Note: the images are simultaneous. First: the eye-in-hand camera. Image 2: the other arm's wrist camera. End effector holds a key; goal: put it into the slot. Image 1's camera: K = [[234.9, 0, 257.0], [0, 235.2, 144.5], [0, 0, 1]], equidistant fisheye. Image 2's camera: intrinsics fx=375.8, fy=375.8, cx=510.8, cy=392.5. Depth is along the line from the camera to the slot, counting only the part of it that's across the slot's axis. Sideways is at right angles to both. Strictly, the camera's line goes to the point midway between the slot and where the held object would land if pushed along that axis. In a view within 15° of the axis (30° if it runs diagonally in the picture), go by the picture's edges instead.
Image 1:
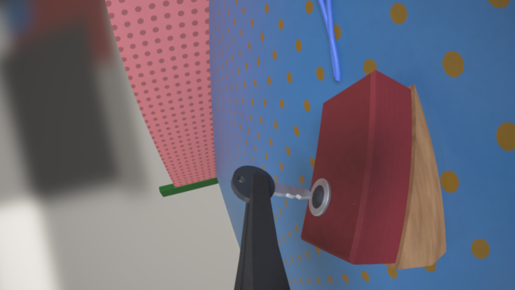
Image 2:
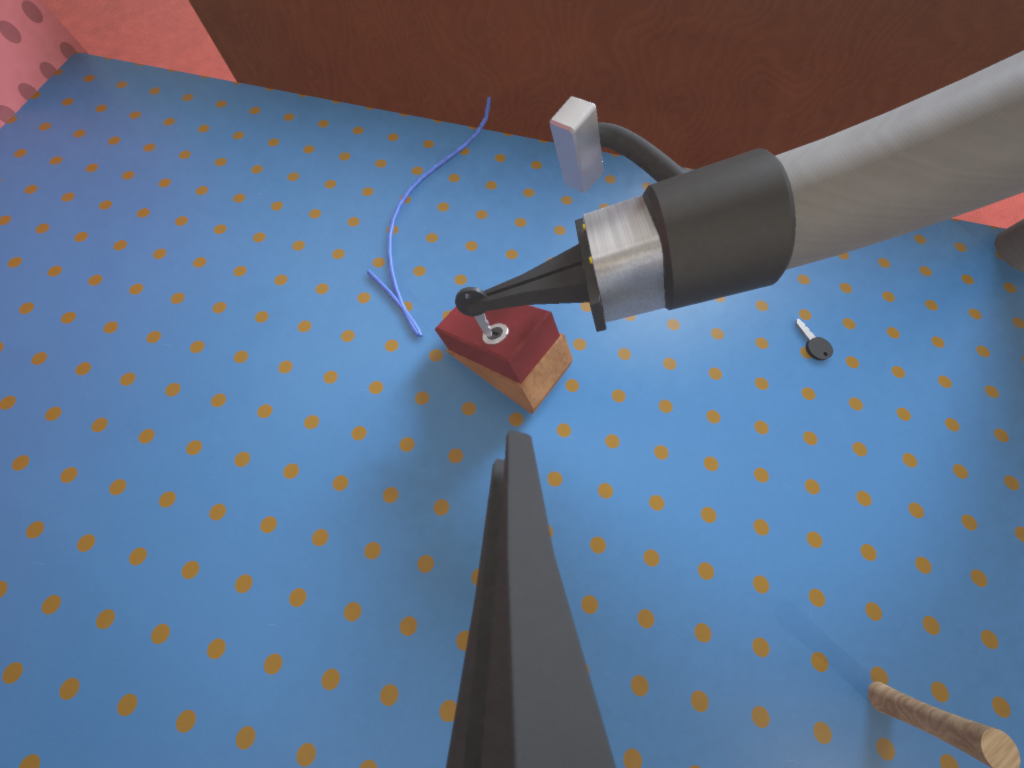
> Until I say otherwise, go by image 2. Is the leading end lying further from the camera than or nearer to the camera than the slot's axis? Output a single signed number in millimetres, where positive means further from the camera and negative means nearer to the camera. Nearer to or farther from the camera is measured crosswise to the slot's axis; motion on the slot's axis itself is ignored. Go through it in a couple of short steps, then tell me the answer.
Image 2: leading end at x=490, y=335, slot at x=494, y=333
Image 1: leading end at x=311, y=196, slot at x=317, y=196
Let g be the gap along the axis, d the offset away from image 2's camera, and s the offset to the right in image 2
s ≈ -3.4 mm
In image 2 it looks 0.3 mm out along the axis: 0.77 g + 0.64 d = 0.3
In image 1 it looks 3.7 mm out along the axis: 0.88 g - 0.21 d - 0.44 s = 3.7
Solving: g = 2.0 mm, d = -2.0 mm
Answer: -2.0
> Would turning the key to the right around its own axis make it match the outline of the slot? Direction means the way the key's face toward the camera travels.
No
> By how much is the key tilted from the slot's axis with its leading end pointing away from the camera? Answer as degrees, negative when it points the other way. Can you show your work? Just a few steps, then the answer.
Leading end at x=490, y=335
30 mm back along its center line: x=474, y=305
If it were straight, that would be at x=474, y=305
The difference has a component of 0.0 px nearer to the camera
At about 0.86 px/mm, that's 0.0 / 0.86 = 0.0 mm
Its back end leans asin(0.0 / 30) = 0° that way
Answer: 0
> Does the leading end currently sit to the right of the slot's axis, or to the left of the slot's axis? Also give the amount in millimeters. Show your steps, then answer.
Leading end at x=490, y=335, slot at x=494, y=333
Gap along the axis ≈ 2.1 mm
Pushed straight in, it lands at x=491, y=337
Its miss has a component of 4.5 px to the left
Scale that way ≈ 1.33 px/mm
Offset = 4.5 / 1.33 = 3.4 mm
Answer: 3.4 mm left
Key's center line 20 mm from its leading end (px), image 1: x=277, y=189
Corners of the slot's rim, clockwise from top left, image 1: x=317, y=190, x=320, y=190, x=317, y=203, x=315, y=203
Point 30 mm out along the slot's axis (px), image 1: x=265, y=186
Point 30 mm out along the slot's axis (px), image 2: x=478, y=303
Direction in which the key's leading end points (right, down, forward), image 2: [0.34, 0.56, 0.75]
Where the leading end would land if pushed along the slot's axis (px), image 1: x=314, y=196
